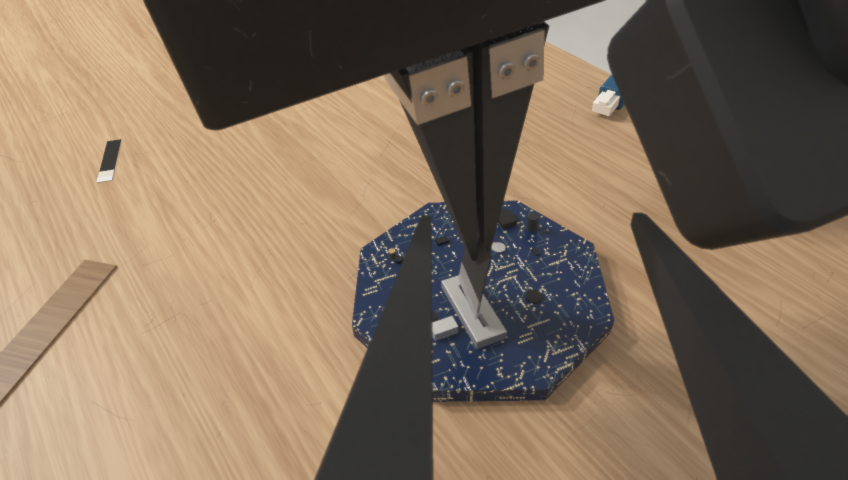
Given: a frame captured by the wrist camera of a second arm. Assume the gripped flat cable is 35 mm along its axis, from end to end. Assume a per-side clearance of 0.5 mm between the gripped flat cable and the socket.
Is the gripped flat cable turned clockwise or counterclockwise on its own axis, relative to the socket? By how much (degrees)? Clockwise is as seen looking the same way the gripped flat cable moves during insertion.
Clockwise, 8°
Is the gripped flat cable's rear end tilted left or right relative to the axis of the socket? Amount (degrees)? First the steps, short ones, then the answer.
Leading end at (467, 298)
30 mm back along its center line: (478, 245)
If it were straight, that would be at (468, 248)
The difference has a component of 10.0 px right
At about 2.54 px/mm, that's 10.0 / 2.54 = 3.9 mm
Its rear end leans asin(3.9 / 30) = 7° that way, so its leading end points left
Answer: Right, 7°
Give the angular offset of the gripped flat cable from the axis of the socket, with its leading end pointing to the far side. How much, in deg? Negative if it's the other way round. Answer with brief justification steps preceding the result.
If it were straight, the gripped flat cable would be seen about 40° from end-on
It's seen about 45° from end-on
Its rear end leans 45 - 40 = 5° to the far side, so its leading end points to the near side
Answer: -5
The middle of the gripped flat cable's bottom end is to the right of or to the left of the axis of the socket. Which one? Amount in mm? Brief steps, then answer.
Leading end at (467, 298), socket at (473, 304)
Gap along the axis ≈ 4.2 mm
Pushed straight in, it lands at (467, 304)
Its miss has a component of 5.5 px left
Scale that way ≈ 2.32 px/mm
Offset = 5.5 / 2.32 = 2.4 mm
Answer: Left, 2.4 mm
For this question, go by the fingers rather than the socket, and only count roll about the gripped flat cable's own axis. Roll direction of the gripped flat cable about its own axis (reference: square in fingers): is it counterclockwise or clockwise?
Clockwise
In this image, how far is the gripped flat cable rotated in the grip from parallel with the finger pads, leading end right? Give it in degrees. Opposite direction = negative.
-15
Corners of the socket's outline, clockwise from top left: (458, 285), (463, 283), (488, 325), (483, 326)
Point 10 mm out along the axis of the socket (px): (473, 289)
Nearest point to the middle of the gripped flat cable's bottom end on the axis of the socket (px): (473, 298)
